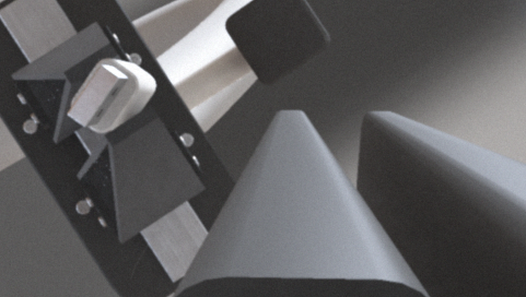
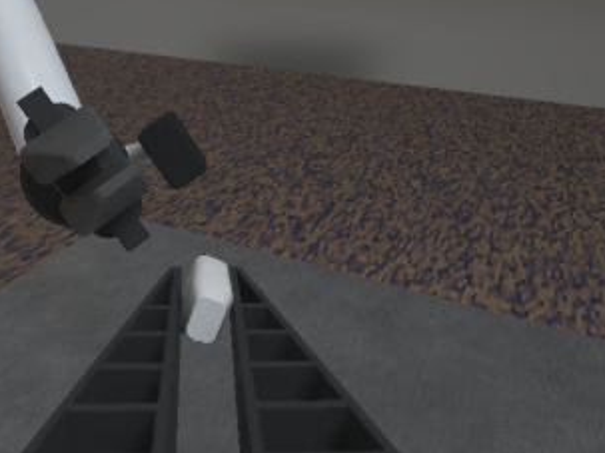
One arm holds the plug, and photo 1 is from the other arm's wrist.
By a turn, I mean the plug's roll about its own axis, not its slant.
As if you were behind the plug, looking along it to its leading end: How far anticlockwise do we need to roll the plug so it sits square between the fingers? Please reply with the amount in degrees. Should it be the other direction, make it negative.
21
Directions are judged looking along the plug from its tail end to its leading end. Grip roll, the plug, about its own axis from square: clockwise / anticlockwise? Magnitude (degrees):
Clockwise, 21°
